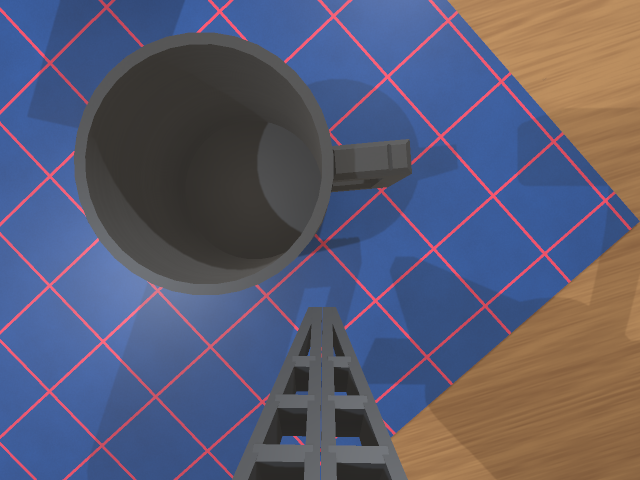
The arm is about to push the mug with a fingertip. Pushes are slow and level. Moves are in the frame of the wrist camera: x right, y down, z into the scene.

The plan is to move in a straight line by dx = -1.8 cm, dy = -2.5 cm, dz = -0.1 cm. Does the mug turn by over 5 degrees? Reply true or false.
false

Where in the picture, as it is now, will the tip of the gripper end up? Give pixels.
[267, 240]
